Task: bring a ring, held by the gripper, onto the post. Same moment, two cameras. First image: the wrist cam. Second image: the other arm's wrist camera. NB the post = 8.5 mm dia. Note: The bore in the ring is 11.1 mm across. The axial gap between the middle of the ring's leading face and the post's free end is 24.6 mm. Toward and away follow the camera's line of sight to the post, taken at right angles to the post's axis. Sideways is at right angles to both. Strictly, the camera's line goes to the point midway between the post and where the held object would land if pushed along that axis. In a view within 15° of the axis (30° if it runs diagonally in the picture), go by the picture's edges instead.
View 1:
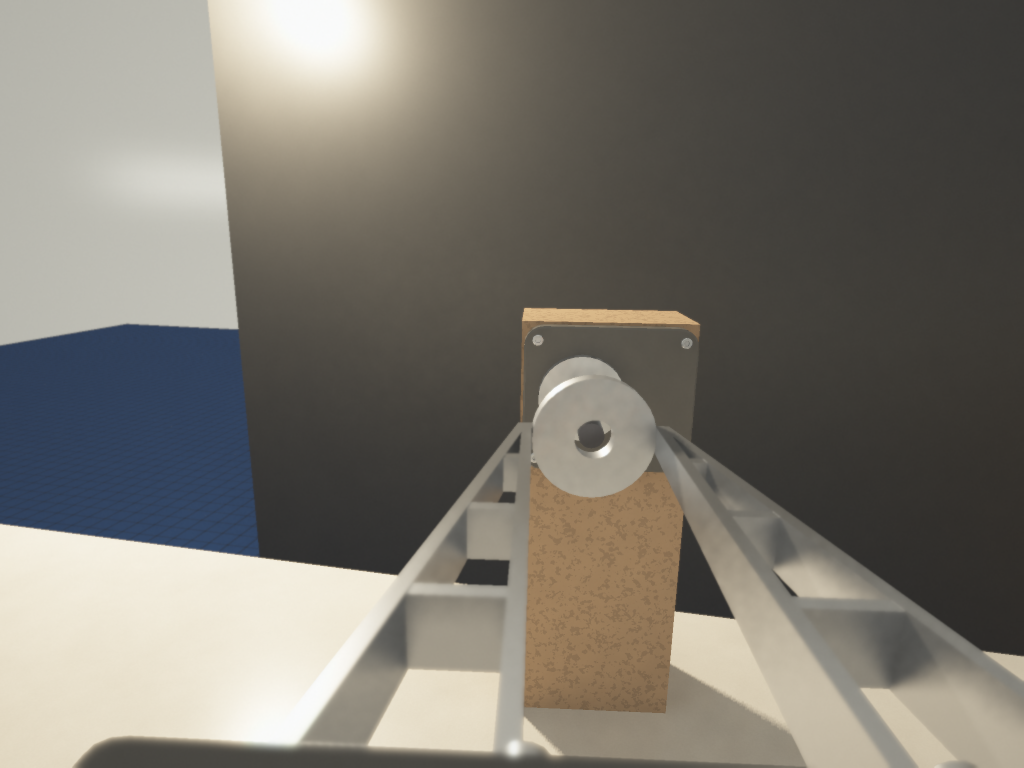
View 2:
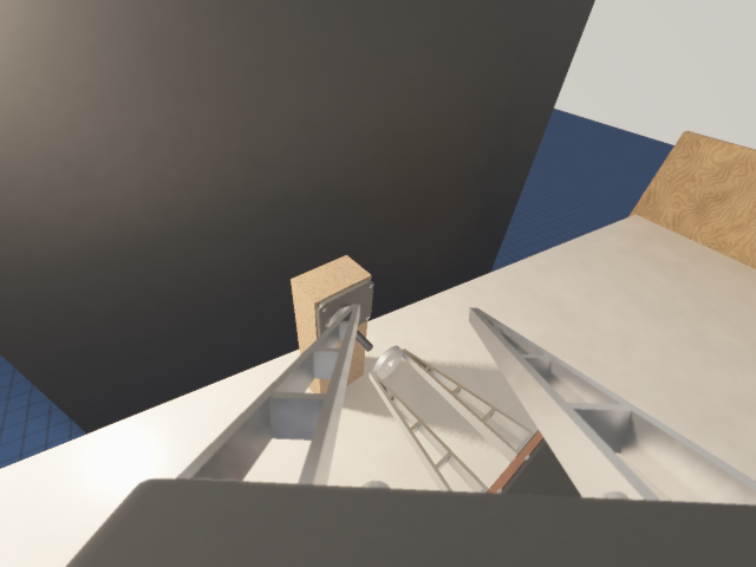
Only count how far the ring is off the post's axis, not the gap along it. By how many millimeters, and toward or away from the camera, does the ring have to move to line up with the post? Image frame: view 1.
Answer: 9.3 mm away from the camera.
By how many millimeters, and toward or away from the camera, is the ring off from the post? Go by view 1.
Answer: 9.3 mm toward the camera.
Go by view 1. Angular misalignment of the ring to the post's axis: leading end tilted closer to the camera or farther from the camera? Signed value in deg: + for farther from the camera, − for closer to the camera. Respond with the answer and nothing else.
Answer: -1
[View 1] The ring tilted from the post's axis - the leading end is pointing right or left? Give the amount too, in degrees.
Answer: left, 4°
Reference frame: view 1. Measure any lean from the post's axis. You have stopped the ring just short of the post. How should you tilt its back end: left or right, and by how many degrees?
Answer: Left, 4°
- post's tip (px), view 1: (591, 436)
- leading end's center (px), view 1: (591, 433)
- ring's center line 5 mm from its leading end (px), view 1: (594, 439)
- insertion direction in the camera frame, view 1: [0.04, -0.24, 0.97]
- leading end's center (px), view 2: (386, 361)
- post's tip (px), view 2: (370, 348)
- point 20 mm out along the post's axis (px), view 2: (383, 362)
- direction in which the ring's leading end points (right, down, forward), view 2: [-0.69, -0.51, 0.52]
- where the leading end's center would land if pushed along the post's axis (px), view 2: (368, 343)
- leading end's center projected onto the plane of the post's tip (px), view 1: (585, 409)
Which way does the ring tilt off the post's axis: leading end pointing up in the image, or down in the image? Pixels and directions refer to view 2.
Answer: down
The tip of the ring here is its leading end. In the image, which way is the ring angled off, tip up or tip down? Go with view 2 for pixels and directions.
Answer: Tip down
